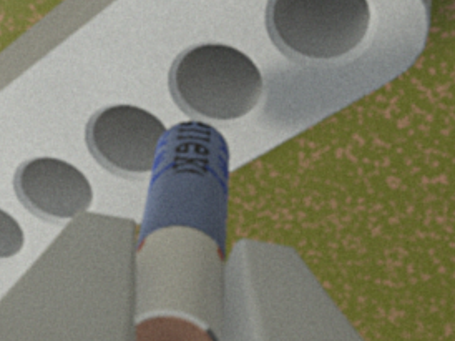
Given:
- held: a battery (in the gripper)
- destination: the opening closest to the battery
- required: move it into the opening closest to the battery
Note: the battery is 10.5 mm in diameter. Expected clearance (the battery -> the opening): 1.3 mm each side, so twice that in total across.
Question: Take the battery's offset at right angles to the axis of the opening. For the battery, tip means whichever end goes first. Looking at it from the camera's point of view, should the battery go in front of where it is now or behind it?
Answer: front

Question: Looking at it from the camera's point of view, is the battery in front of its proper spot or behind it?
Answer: behind

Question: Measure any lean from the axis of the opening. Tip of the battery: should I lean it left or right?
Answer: Right.

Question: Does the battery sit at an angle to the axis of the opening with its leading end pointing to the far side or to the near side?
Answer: Far side
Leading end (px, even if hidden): [192, 152]
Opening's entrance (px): [217, 86]
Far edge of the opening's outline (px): [204, 120]
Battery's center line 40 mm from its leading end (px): [171, 329]
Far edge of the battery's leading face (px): [182, 182]
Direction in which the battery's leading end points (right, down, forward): [0.09, -0.47, 0.88]
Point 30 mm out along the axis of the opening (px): [169, 214]

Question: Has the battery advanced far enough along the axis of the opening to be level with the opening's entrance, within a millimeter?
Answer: No
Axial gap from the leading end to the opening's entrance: 10.8 mm
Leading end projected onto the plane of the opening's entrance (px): [208, 111]
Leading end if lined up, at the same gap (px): [202, 127]
